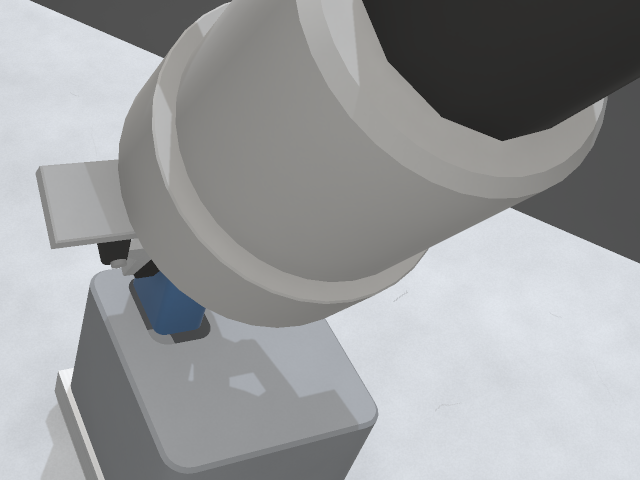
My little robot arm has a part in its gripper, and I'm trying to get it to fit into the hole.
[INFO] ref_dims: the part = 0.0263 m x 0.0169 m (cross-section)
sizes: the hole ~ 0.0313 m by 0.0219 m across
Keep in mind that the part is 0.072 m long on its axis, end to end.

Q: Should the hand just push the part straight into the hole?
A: Yes. It's lined up and straight, so slide it straight in.

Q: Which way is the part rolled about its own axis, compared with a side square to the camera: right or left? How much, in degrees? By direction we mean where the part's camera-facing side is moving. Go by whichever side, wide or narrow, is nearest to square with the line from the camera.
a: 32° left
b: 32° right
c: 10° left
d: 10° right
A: b

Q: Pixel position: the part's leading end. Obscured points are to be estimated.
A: [166, 305]

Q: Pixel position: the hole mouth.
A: [169, 307]

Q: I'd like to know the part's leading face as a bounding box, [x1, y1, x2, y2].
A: [133, 276, 199, 335]

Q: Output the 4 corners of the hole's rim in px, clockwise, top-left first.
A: [124, 278], [182, 270], [215, 335], [155, 347]

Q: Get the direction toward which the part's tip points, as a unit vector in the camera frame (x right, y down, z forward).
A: [-0.28, 0.70, 0.66]

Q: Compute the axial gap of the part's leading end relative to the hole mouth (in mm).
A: 1.3 mm

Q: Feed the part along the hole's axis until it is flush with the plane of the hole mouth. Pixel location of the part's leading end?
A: [165, 307]

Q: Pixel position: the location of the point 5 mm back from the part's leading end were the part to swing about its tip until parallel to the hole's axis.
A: [168, 295]
